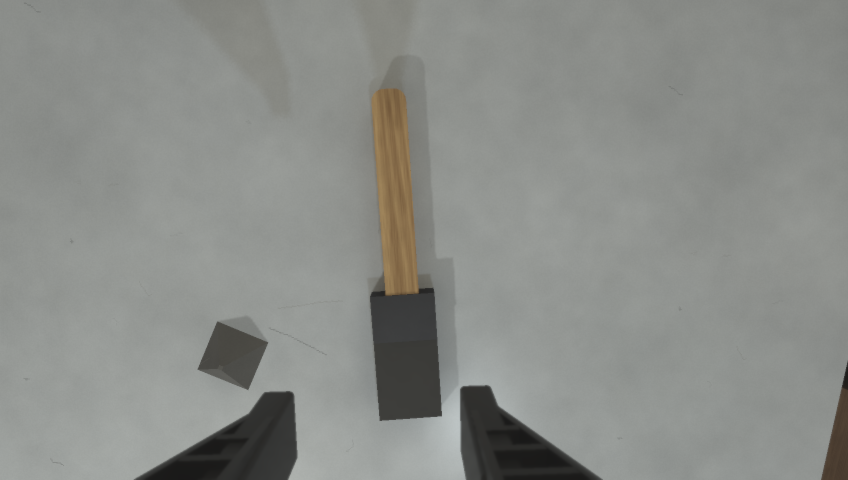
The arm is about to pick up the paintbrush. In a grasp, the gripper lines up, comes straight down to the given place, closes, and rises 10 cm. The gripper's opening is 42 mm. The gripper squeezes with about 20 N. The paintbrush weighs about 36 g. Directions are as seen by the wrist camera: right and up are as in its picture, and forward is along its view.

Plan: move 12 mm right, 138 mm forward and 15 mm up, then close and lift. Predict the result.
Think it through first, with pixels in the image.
Open fingertips: (385, 300) and (462, 298)
Their height above the table: 11 mm
Way in: a finger hits the paintbrush at (372, 316).
Answer: A finger hits the paintbrush on the way in.
